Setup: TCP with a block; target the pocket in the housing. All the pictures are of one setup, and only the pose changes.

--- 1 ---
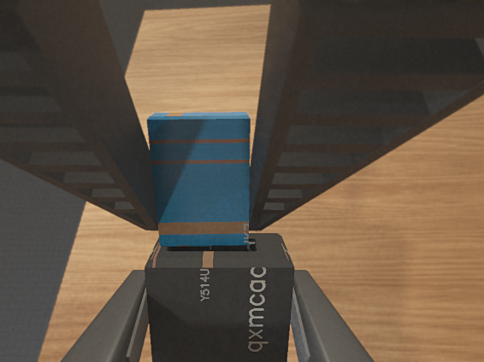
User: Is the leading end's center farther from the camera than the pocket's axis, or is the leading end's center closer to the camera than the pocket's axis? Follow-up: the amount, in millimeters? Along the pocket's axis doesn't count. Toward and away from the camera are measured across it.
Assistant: farther, 1.9 mm

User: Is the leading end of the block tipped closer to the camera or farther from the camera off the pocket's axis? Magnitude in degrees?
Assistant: farther, 5°

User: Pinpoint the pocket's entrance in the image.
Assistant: (212, 244)

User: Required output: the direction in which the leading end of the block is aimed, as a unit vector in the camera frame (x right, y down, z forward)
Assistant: [0.01, 0.92, 0.39]

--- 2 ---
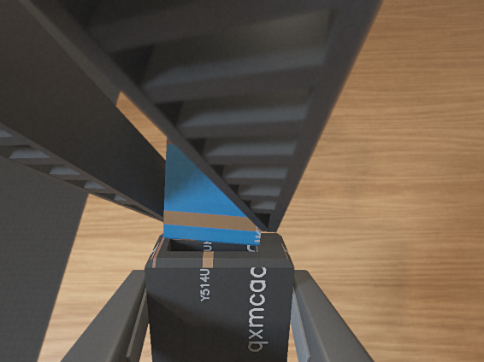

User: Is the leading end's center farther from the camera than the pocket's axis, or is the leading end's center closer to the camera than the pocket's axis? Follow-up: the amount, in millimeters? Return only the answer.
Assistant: closer, 5.7 mm

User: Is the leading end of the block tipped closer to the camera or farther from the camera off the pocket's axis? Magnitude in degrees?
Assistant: 0°

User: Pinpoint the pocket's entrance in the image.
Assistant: (212, 244)

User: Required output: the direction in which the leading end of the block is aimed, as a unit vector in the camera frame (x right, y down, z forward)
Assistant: [-0.09, 0.95, 0.30]
